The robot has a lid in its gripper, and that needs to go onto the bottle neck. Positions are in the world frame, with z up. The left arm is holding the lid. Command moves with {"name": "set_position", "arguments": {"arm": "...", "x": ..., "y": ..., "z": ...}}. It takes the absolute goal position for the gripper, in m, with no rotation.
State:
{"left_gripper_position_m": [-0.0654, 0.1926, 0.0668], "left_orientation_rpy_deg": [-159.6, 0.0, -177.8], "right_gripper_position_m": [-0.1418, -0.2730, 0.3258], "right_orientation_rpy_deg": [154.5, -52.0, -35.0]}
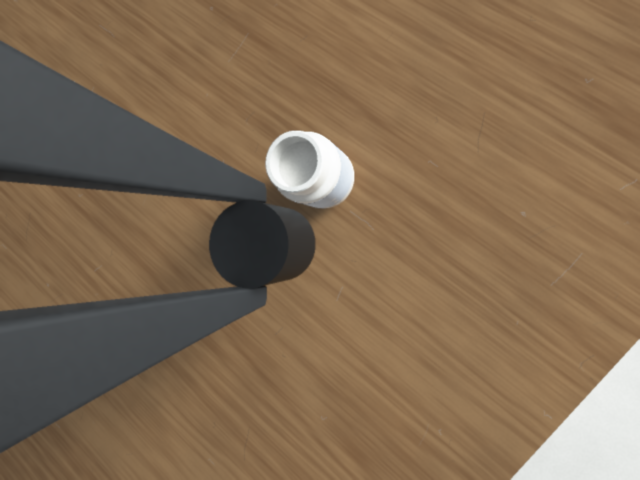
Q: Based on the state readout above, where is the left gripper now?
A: [-0.0654, 0.1926, 0.0668]

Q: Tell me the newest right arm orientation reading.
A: [154.5, -52.0, -35.0]

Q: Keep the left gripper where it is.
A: {"name": "set_position", "arguments": {"arm": "left", "x": -0.0654, "y": 0.1926, "z": 0.0668}}
